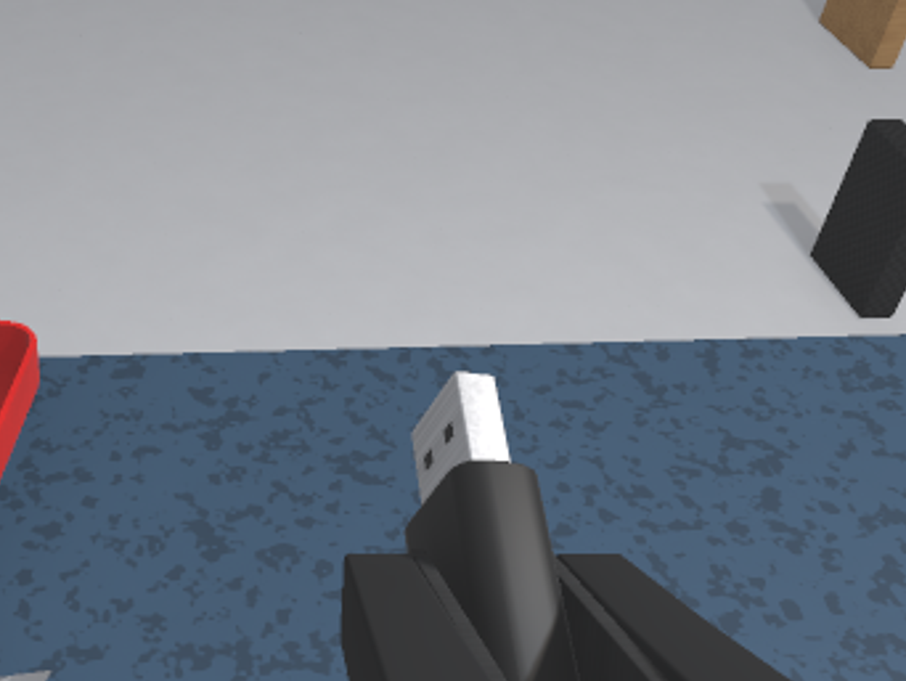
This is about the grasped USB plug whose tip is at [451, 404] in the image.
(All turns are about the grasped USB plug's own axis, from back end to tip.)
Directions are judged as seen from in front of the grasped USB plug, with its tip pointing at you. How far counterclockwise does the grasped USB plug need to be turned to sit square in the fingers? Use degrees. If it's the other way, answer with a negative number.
-11

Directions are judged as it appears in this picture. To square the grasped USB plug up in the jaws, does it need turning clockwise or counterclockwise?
counterclockwise

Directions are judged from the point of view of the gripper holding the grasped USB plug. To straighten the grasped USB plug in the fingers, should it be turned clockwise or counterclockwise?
counterclockwise

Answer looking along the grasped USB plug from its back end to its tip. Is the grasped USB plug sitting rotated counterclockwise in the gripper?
no
